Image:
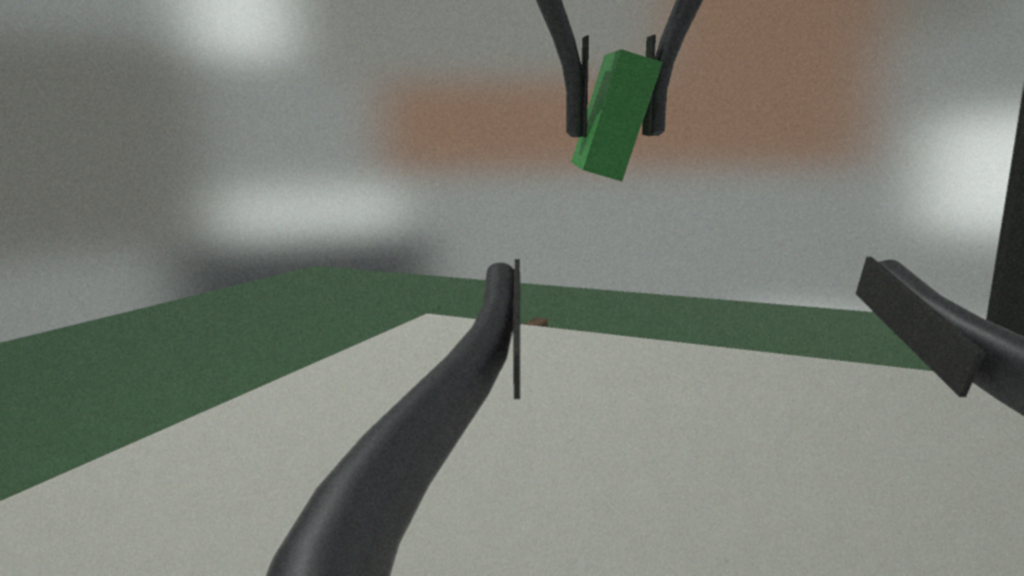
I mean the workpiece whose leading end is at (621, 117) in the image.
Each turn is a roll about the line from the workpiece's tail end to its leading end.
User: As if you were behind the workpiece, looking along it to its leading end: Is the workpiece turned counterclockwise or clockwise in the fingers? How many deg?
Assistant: counterclockwise, 17°

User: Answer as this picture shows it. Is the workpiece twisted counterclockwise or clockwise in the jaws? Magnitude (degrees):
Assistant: clockwise, 17°
